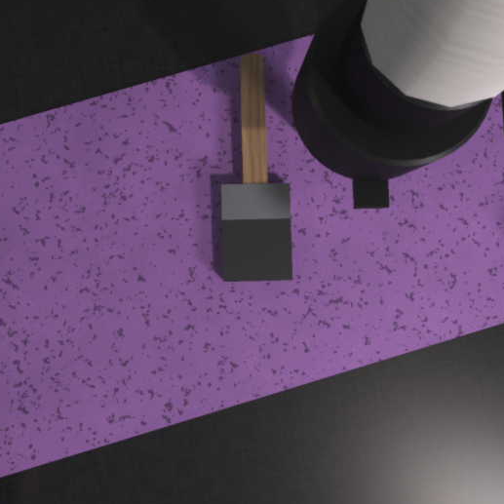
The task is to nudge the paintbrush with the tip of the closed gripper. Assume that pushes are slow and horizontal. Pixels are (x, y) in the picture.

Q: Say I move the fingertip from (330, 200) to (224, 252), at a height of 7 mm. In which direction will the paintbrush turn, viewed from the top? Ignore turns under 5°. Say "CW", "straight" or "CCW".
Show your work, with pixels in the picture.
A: In the picture, it goes mostly left.
The center of mass is at (255, 190).
The push's line passes below the center of mass.
Pushing left, below the center of mass, turns it clockwise.
Answer: CW
